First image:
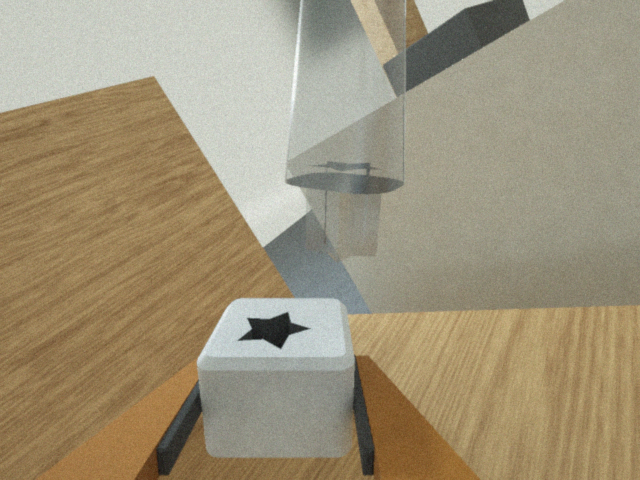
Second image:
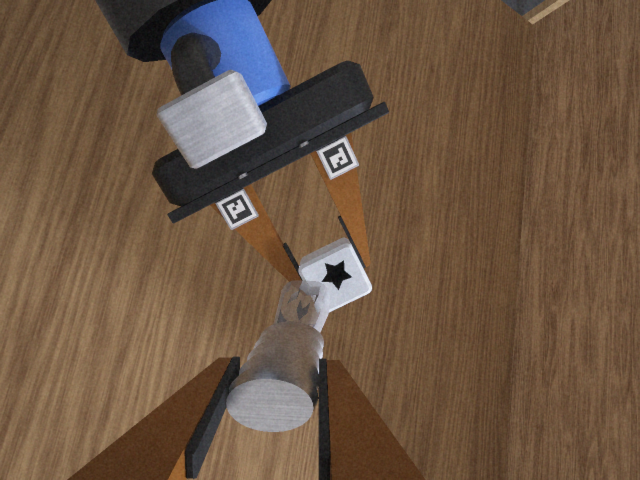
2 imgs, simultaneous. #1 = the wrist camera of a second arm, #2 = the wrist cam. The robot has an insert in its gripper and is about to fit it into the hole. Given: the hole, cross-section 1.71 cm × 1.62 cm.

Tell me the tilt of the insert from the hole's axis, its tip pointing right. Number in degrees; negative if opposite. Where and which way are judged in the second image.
3
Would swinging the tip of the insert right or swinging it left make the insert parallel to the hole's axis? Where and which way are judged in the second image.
Left
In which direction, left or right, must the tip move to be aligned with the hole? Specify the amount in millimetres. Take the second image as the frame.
Right, 14.9 mm
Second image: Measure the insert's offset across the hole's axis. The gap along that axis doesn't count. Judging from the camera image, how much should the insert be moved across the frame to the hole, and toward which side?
14.9 mm toward the right
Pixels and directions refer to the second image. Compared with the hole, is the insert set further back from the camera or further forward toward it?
Further back
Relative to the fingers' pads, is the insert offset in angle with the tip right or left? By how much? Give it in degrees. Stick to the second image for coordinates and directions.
Right, 3°
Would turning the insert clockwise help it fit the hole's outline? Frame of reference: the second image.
No.
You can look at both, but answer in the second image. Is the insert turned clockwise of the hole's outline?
Yes.
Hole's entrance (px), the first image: [273, 328]
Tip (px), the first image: [341, 249]
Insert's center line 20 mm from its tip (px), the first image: [346, 151]
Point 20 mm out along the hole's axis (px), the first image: [269, 245]
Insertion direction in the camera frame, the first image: [0.00, 0.96, 0.27]
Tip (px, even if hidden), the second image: [307, 294]
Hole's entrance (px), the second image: [336, 274]
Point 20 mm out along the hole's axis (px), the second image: [338, 284]
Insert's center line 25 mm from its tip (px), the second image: [302, 309]
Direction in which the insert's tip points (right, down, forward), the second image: [0.05, -0.10, 0.99]
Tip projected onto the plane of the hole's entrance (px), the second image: [308, 283]
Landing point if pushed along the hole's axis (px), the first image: [340, 333]
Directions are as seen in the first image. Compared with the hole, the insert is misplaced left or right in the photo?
Right
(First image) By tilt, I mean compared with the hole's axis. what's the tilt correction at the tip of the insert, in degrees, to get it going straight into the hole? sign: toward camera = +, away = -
+4°
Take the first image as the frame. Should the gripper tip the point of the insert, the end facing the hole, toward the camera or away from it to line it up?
Toward the camera
